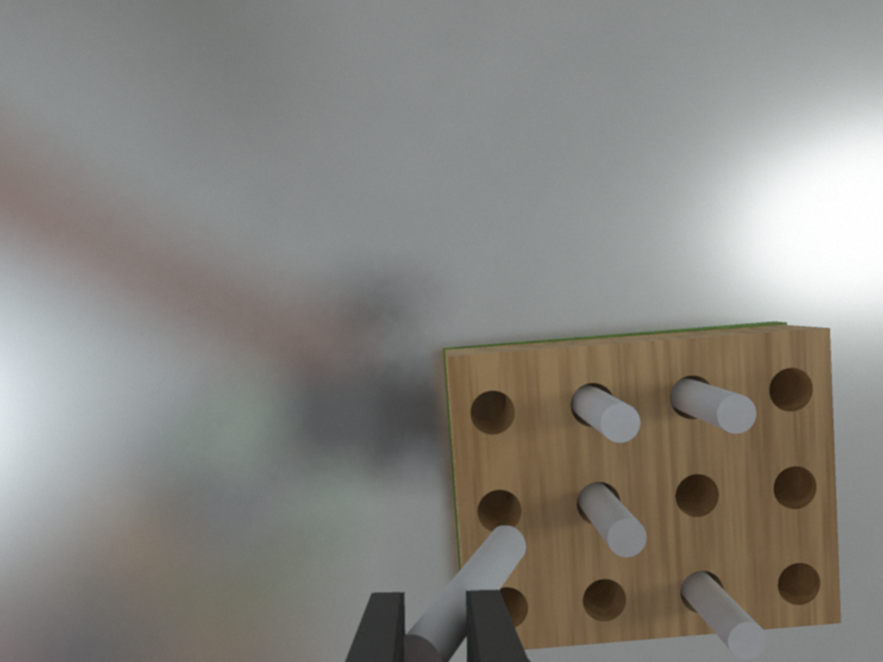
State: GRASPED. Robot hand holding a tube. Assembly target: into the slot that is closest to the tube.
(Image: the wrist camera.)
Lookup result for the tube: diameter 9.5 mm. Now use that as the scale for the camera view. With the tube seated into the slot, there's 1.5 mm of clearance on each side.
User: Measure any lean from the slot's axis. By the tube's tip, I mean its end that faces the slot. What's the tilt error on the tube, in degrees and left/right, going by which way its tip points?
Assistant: 30° right
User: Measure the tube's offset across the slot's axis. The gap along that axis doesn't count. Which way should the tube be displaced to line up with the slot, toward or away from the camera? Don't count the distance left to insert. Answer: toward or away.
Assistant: toward
